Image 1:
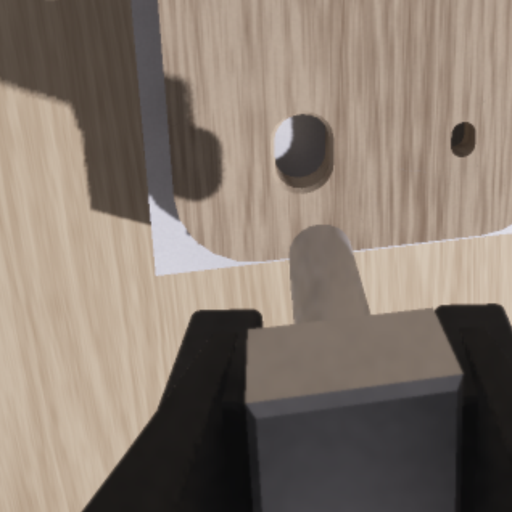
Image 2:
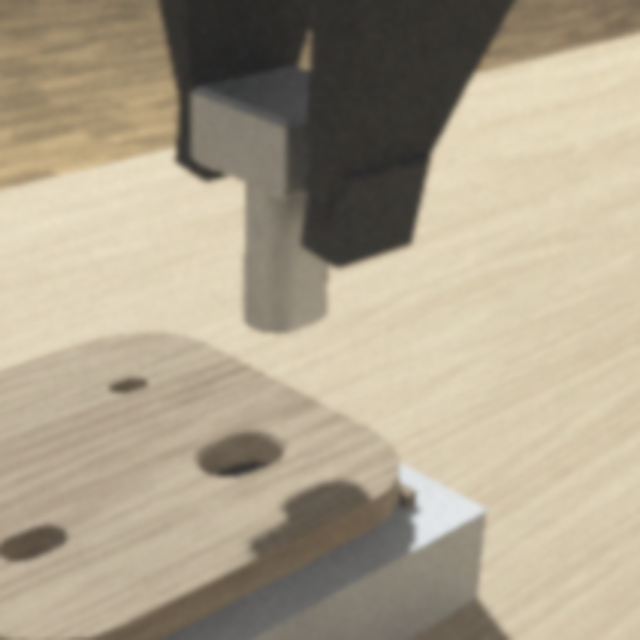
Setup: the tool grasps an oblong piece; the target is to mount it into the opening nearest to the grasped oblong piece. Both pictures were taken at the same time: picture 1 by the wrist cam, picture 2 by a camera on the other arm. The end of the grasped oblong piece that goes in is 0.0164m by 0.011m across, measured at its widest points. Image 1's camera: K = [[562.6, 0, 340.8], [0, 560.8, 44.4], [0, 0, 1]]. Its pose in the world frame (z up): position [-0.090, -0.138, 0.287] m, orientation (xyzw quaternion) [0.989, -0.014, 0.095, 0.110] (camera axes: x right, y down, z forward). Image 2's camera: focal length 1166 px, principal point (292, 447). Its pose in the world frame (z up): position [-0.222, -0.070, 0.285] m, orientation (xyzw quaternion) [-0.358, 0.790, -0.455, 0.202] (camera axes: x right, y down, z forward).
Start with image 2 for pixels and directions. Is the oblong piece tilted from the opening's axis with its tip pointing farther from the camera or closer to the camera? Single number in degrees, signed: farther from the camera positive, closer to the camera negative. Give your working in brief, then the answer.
If it were straight, the oblong piece would be seen about 66° from end-on
It's seen about 63° from end-on
Its tail end leans 66 - 63 = 3° closer to the camera, so its tip points farther from the camera
Final answer: 3
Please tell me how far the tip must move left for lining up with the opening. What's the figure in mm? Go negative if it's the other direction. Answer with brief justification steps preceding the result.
Tip at (285, 315), opening at (241, 453)
Gap along the axis ≈ 25.0 mm
Pushed straight in, it lands at (285, 435)
Its miss has a component of 44.3 px right
Scale that way ≈ 5.31 px/mm
Offset = 44.3 / 5.31 = 8.3 mm
Final answer: 8.3
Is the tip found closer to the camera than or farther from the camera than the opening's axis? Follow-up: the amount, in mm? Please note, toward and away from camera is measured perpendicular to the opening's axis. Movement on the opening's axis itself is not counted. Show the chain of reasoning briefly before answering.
Image 2: tip at (285, 315), opening at (241, 453)
Image 1: tip at (320, 266), opening at (302, 153)
Let g be the gap along the axis, d the offset away from image 2's camera, and s the offset to the right in image 2
s ≈ 8.3 mm
In image 2 it looks 24.9 mm out along the axis: 0.86 g + 0.51 d - 0.01 s = 24.9
In image 1 it looks -2.9 mm across the axis (right is positive): 0.58 d - 0.82 s = -2.9
Solving: g = 25.1 mm, d = 6.7 mm
Final answer: Farther, 6.7 mm
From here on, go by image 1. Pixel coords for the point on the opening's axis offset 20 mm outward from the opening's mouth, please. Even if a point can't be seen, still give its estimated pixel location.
(316, 197)
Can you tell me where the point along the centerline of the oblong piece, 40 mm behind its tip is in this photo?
(359, 481)
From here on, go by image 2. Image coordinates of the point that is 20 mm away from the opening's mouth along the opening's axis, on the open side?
(239, 357)
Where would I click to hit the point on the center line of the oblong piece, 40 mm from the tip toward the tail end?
(290, 94)
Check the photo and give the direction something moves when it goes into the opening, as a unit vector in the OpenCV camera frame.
[-0.01, 0.86, 0.51]
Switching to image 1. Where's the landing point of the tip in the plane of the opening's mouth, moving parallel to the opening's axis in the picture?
(303, 199)
